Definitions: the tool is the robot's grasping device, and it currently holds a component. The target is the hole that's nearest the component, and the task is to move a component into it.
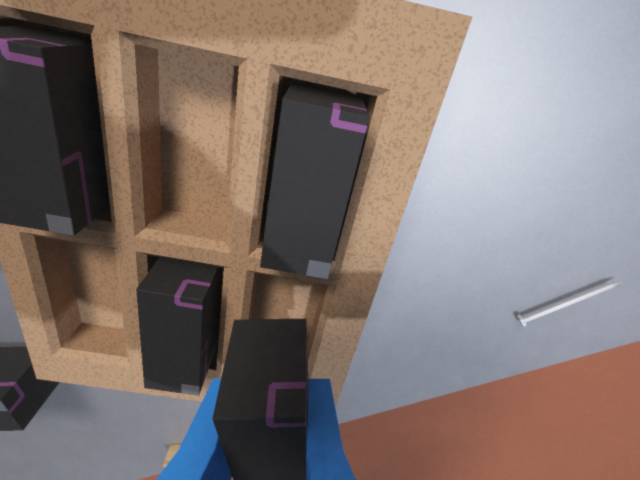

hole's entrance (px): (280, 338)
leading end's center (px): (276, 368)
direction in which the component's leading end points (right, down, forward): [-0.02, -0.59, 0.81]
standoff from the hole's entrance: 16.1 mm
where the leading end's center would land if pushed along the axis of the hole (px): (283, 324)
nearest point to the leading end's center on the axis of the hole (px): (273, 382)
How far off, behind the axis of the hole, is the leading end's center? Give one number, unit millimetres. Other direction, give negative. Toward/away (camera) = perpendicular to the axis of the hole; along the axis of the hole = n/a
-5.8
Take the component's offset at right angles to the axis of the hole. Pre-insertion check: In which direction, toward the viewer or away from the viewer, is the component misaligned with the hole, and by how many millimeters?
Toward the viewer, 5.8 mm
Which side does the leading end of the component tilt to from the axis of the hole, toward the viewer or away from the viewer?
toward
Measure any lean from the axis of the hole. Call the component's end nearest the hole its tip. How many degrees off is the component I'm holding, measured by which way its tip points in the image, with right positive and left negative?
-3°
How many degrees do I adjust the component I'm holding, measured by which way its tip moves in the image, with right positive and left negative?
3°
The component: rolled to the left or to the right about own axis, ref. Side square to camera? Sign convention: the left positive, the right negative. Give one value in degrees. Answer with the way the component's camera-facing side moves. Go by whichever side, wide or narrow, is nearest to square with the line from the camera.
7
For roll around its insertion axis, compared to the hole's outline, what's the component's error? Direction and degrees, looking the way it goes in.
Counterclockwise 11°
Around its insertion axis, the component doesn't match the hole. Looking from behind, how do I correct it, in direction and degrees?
Clockwise by 11°
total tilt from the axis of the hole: 6°
